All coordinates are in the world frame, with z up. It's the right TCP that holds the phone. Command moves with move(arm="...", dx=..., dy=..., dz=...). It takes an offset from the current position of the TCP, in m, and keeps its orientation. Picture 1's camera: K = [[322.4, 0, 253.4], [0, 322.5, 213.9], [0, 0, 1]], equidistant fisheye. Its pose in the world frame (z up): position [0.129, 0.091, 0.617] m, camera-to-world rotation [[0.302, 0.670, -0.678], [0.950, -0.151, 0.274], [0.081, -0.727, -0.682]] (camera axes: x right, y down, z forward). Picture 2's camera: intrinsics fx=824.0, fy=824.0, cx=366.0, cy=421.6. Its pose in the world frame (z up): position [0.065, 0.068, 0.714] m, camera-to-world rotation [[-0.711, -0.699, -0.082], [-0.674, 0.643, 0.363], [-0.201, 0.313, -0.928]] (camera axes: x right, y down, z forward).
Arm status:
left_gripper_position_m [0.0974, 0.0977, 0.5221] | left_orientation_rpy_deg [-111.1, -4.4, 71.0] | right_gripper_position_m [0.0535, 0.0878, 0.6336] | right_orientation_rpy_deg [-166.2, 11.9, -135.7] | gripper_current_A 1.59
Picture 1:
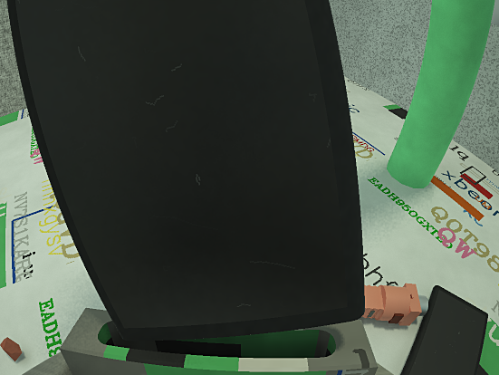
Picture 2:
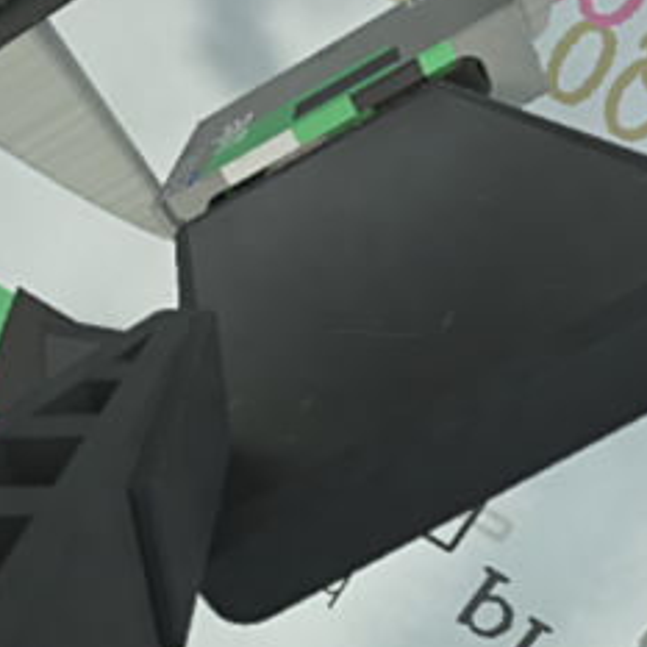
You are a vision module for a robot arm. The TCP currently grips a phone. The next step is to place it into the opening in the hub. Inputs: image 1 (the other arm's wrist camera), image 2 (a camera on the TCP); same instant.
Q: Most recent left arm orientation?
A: [-111.1, -4.4, 71.0]
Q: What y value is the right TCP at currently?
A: 0.0878
